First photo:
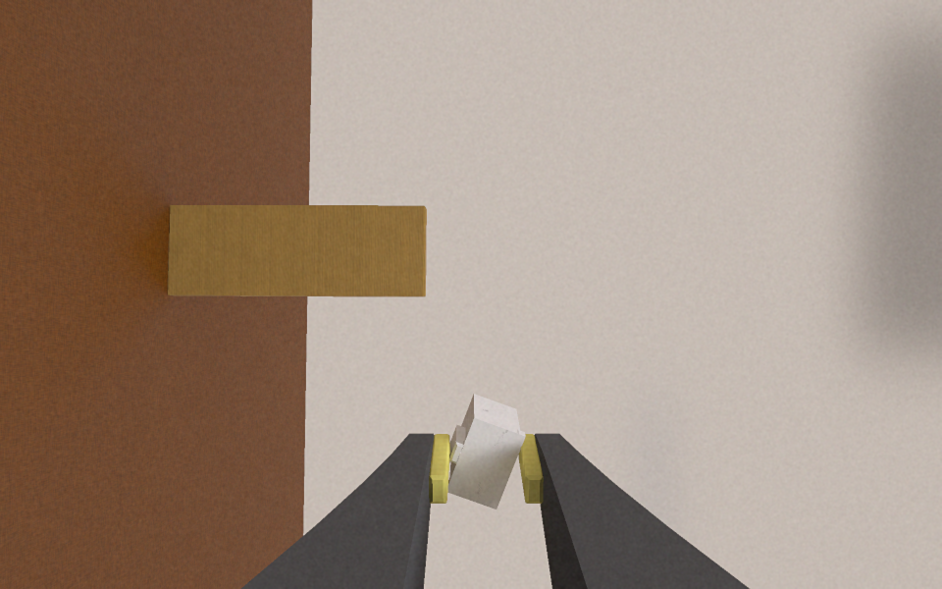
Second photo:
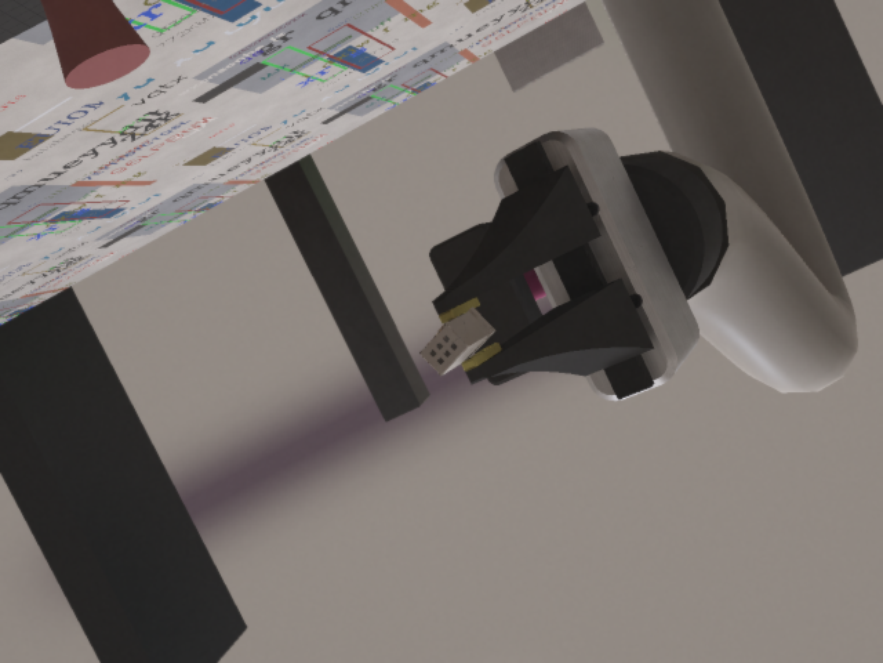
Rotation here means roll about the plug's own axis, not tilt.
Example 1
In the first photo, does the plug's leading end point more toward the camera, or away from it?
Away
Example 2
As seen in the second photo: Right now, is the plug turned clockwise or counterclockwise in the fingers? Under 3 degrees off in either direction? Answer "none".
Counterclockwise
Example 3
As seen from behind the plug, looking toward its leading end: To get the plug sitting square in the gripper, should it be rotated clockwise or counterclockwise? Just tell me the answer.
Counterclockwise
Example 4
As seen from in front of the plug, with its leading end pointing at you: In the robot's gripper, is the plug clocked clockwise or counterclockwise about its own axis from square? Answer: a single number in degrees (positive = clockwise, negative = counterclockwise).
-20
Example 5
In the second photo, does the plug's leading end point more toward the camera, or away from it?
Toward
